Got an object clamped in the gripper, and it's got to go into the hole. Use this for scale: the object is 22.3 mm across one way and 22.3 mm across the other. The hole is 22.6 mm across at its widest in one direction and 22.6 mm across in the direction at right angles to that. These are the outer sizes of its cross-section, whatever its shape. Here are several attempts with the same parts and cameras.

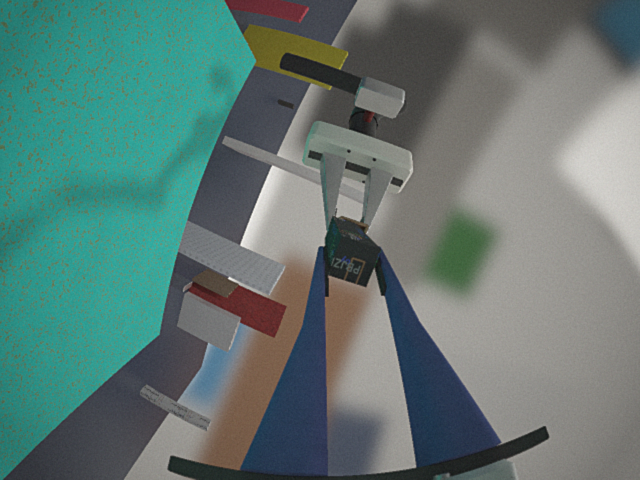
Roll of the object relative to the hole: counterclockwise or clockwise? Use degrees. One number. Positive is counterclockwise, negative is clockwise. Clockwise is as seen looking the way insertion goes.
-0.4

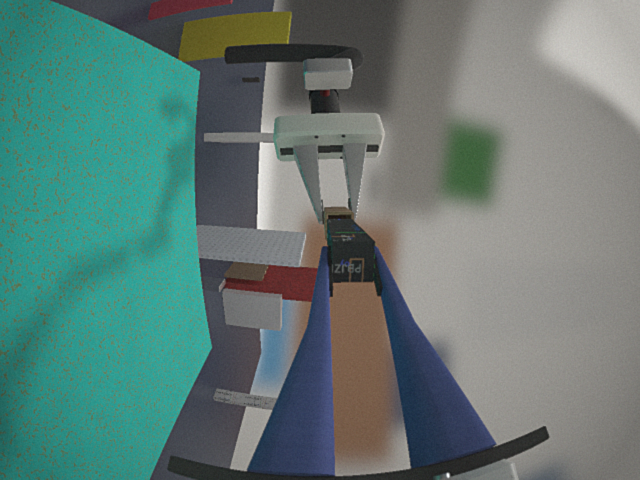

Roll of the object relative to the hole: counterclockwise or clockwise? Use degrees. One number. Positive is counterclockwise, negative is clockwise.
-0.8

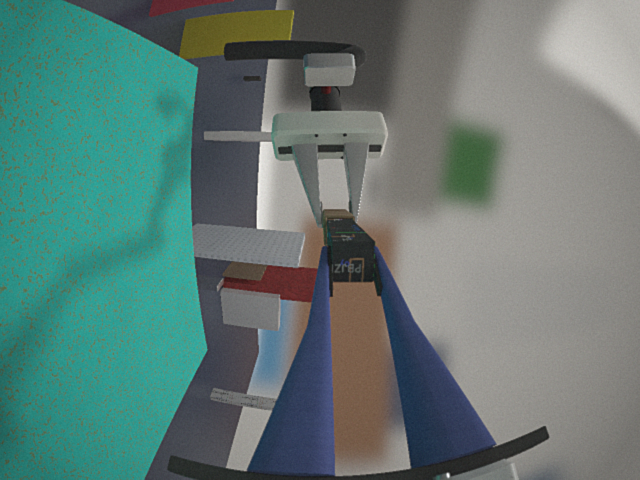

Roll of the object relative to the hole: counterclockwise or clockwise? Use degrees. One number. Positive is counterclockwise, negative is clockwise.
0.0

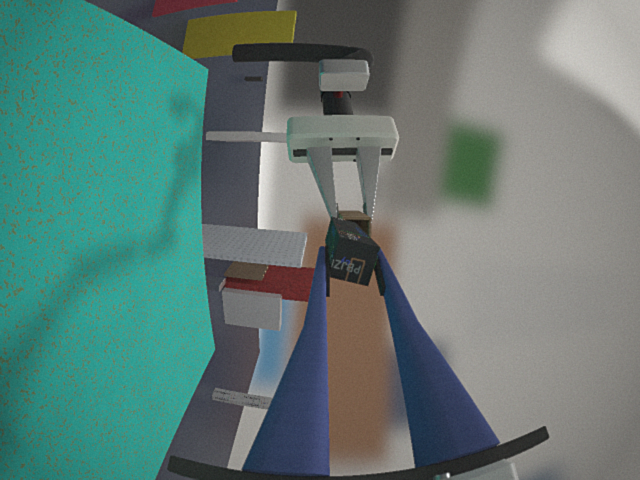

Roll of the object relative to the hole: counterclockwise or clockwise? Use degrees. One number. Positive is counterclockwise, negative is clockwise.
-14.6

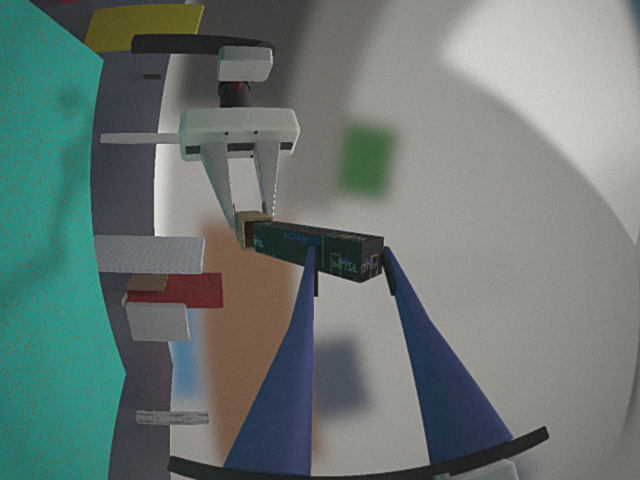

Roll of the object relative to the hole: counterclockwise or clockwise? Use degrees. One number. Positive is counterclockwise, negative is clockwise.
0.0

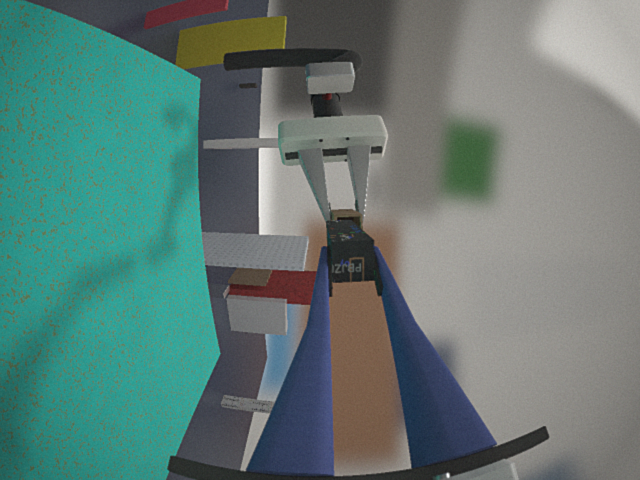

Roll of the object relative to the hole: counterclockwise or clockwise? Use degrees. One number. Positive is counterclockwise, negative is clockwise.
-0.4
